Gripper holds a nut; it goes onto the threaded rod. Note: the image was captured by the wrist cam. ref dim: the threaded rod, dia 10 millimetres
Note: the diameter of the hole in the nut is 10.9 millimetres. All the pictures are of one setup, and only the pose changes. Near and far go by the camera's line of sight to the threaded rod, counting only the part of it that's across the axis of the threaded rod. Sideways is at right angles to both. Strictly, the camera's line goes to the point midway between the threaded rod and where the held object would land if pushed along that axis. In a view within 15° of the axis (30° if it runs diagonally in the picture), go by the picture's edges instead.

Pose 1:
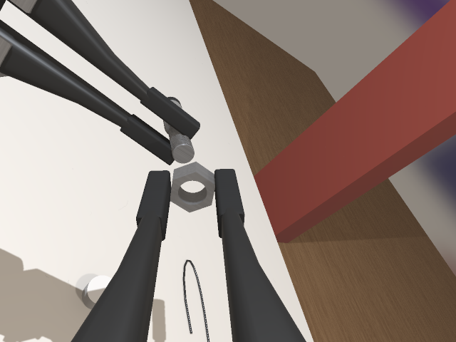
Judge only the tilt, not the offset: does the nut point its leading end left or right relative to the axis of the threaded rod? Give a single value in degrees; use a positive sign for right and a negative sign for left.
9
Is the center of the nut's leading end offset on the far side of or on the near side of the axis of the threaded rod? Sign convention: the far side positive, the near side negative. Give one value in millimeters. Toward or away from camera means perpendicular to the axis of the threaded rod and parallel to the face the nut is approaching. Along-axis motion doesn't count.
4
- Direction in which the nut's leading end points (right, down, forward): [-0.09, -0.49, 0.87]

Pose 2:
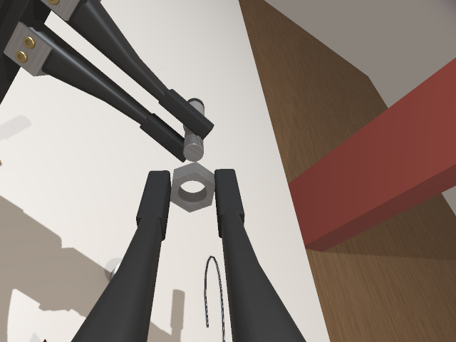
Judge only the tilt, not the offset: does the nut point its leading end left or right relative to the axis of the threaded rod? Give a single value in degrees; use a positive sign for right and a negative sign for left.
0
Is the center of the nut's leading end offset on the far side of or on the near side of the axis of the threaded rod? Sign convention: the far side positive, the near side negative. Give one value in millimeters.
0
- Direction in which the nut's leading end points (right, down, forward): [-0.09, -0.49, 0.87]

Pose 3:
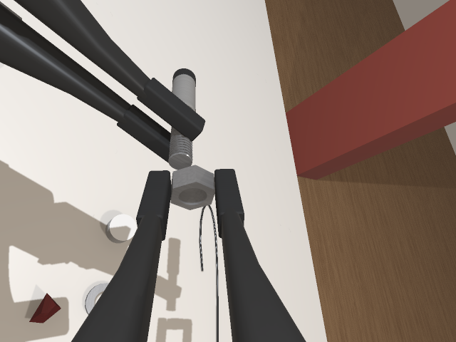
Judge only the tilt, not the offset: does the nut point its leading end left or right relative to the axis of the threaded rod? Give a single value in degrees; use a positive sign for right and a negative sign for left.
-3
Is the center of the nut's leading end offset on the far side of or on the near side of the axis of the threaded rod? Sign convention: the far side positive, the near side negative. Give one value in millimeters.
3
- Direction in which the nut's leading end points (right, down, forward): [-0.11, -0.76, 0.64]

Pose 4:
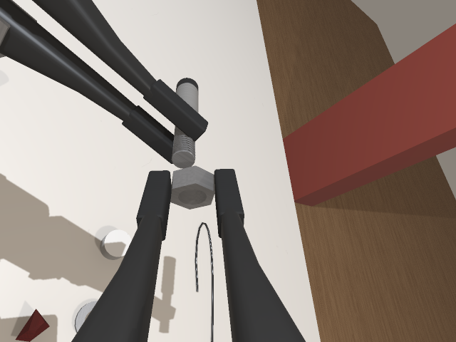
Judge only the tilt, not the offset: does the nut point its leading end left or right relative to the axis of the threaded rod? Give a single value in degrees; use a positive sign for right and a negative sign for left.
-1
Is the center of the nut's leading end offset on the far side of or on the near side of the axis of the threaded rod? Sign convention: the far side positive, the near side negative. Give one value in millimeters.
3
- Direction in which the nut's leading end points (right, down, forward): [-0.07, -0.79, 0.61]

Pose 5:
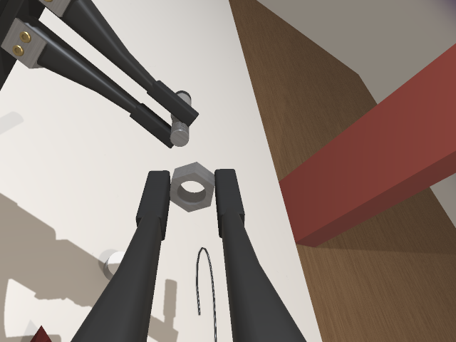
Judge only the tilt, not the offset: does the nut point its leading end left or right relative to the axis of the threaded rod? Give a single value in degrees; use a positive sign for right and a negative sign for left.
6
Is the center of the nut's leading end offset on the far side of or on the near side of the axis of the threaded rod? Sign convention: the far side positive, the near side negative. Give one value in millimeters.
0
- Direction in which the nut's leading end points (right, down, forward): [0.00, -0.50, 0.87]

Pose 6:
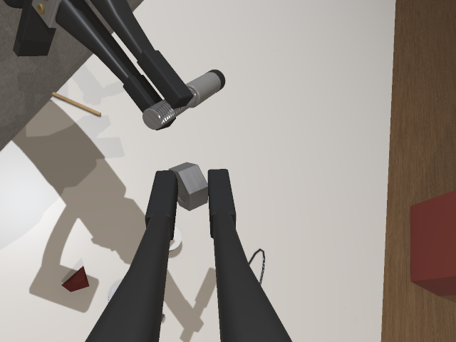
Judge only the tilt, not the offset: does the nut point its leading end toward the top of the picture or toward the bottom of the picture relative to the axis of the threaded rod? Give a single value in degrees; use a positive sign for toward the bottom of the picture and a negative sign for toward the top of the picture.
20
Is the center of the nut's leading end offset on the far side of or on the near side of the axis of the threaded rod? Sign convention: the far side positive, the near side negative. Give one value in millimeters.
-10
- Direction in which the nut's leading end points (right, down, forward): [0.81, -0.34, 0.48]

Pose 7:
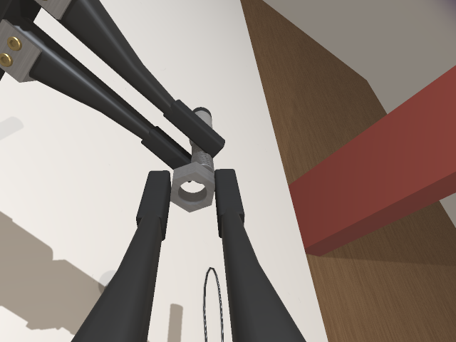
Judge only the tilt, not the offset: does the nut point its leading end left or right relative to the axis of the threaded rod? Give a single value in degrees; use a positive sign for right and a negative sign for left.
0
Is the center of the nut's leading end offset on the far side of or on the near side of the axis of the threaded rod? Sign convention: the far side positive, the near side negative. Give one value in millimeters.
1
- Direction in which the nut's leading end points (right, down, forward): [-0.09, -0.49, 0.87]
